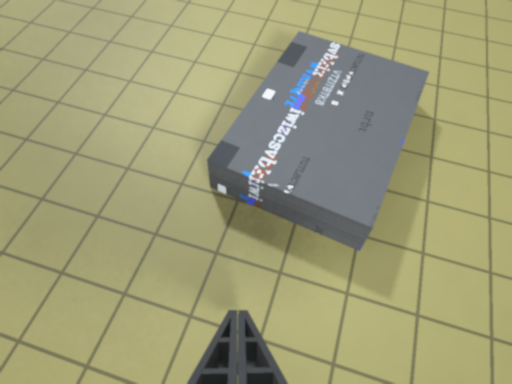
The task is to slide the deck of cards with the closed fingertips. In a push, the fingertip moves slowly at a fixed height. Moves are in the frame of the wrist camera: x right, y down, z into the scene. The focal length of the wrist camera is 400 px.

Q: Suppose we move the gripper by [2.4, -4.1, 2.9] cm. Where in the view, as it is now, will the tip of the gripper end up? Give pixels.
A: [302, 191]

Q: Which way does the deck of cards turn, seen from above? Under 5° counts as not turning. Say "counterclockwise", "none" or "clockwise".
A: none

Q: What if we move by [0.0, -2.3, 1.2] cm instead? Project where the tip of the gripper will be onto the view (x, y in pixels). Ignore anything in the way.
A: [239, 243]

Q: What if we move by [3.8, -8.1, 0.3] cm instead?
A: [352, 72]

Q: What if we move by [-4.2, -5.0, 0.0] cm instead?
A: [107, 165]
